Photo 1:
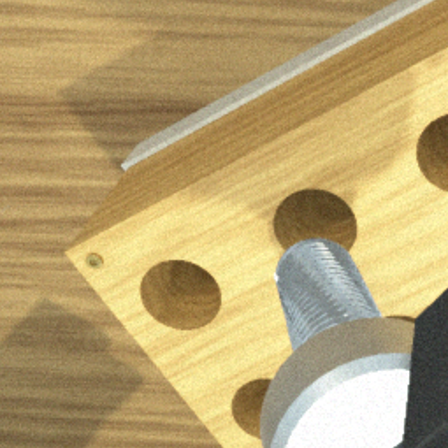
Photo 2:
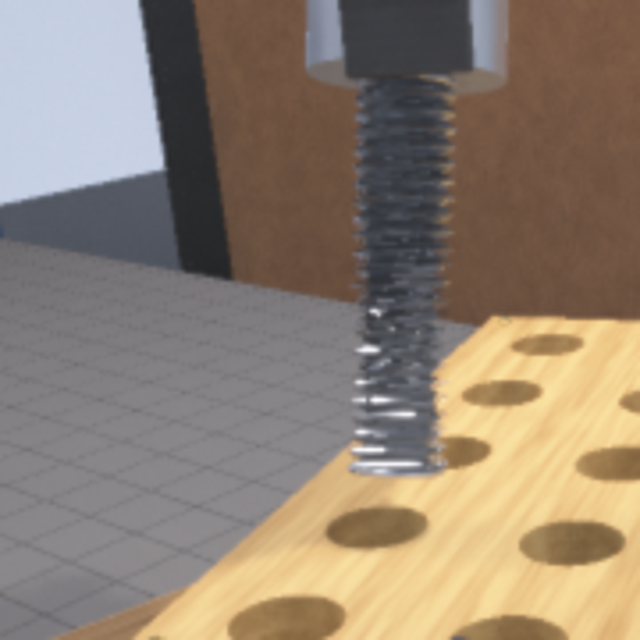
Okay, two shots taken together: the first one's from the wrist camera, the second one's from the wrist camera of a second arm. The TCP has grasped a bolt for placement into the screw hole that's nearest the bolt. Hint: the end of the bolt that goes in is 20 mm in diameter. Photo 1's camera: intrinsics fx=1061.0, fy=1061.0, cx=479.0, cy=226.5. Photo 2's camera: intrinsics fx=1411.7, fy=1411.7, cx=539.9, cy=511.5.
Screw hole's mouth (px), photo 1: (315, 226)
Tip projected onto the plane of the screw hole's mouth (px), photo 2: (402, 533)
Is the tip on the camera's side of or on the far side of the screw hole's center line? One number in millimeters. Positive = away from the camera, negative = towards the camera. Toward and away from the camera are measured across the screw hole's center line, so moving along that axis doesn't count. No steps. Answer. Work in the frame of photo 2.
-4
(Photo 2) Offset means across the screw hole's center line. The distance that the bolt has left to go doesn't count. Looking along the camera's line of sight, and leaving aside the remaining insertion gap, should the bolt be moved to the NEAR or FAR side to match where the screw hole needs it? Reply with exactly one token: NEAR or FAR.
FAR
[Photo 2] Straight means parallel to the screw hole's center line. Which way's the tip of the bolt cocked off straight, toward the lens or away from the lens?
Toward
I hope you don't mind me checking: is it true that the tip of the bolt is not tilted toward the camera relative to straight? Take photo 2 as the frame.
No
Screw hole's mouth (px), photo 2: (376, 526)
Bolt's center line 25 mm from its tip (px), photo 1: (329, 312)
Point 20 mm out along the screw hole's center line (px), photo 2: (366, 434)
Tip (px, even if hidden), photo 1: (315, 274)
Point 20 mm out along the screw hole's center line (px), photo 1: (303, 265)
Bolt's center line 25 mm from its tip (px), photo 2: (399, 346)
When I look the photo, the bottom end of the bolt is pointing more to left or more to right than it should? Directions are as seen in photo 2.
left
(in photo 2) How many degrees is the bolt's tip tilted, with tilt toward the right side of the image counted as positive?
-7°
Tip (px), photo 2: (396, 473)
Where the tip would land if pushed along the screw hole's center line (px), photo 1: (322, 250)
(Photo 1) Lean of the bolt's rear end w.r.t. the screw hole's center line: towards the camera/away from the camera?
Towards
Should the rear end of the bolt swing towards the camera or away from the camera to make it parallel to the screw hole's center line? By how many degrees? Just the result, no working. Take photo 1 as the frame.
13 degrees away
